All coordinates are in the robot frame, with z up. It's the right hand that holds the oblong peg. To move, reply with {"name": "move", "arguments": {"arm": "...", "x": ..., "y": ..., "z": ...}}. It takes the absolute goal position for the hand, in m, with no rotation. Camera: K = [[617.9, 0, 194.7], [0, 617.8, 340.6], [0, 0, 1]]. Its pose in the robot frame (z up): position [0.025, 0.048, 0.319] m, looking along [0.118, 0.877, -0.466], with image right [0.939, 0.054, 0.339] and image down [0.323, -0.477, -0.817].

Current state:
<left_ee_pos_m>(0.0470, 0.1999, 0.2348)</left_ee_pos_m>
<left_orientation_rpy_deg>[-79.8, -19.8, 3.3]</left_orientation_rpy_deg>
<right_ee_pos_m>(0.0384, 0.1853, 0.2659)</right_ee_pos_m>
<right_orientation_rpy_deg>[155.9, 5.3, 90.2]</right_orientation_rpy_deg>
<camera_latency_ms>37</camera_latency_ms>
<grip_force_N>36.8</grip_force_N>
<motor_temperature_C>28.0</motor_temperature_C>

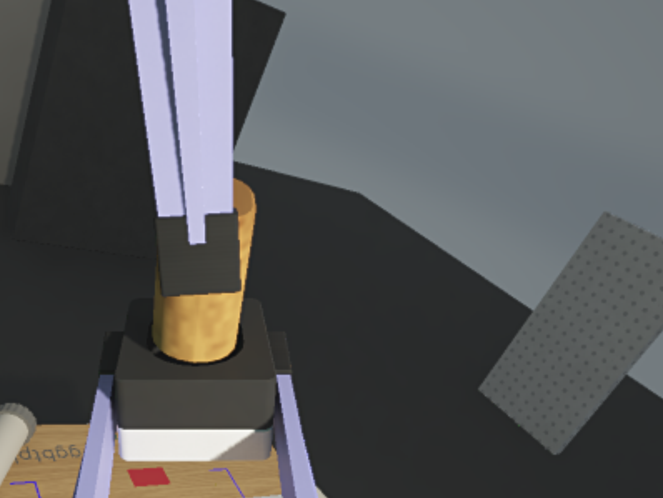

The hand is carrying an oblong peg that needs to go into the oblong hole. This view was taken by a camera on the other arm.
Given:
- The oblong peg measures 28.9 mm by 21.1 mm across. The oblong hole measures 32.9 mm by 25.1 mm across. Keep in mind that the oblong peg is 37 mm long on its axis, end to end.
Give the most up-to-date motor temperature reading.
28.0 C
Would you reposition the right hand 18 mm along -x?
{"name": "move", "arguments": {"arm": "right", "x": 0.0204, "y": 0.1853, "z": 0.2659}}
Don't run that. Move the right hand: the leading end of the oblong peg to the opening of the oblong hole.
{"name": "move", "arguments": {"arm": "right", "x": 0.0393, "y": 0.1884, "z": 0.2635}}
